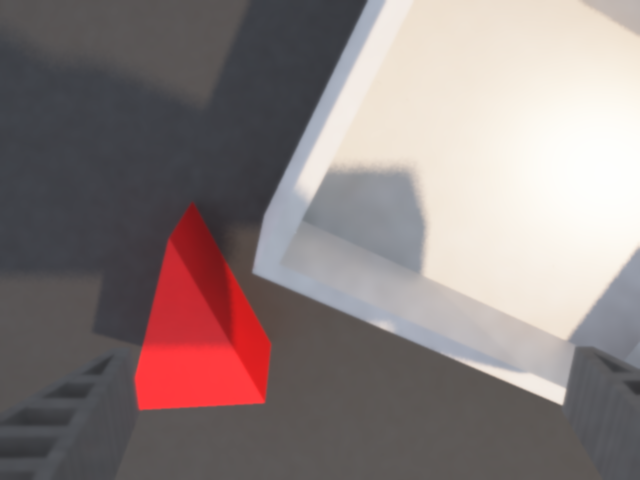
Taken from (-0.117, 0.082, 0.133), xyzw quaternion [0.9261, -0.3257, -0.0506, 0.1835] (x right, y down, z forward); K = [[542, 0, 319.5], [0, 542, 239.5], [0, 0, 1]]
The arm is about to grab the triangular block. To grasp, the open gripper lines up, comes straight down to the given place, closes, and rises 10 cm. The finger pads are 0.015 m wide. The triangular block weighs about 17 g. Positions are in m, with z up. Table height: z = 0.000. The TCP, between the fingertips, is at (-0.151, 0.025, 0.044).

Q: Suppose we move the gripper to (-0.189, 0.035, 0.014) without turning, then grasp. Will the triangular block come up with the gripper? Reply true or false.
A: true

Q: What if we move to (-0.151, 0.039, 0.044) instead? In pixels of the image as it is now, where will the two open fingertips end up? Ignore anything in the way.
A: (80, 332) and (532, 331)
